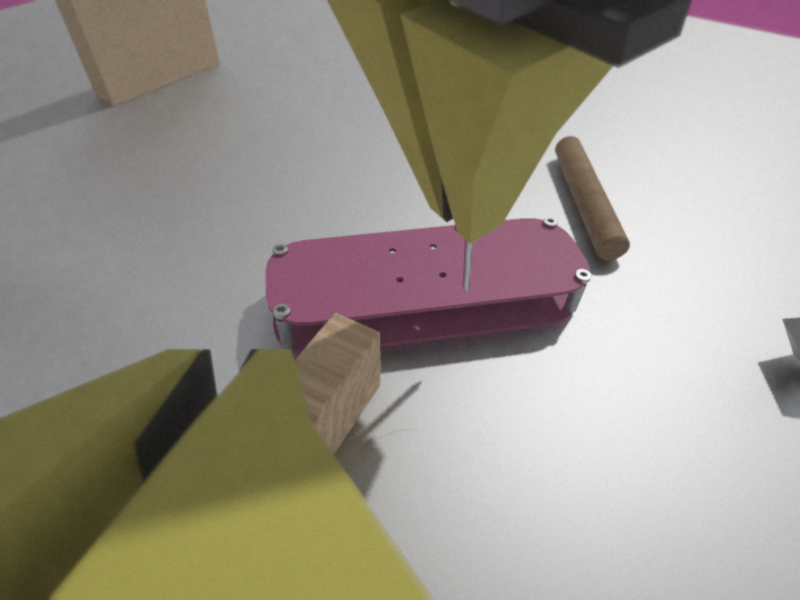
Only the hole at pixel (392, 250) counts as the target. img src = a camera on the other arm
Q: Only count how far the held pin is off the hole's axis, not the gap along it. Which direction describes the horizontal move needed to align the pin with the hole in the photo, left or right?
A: Left
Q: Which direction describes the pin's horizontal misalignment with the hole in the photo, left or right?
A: Right
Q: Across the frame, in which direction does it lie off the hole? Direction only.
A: right
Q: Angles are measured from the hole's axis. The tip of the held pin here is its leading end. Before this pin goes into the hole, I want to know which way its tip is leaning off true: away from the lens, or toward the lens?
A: Toward the lens
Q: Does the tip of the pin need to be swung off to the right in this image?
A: No.
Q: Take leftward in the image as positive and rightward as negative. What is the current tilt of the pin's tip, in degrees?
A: -4°
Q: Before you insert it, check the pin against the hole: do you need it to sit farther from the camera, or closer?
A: Farther
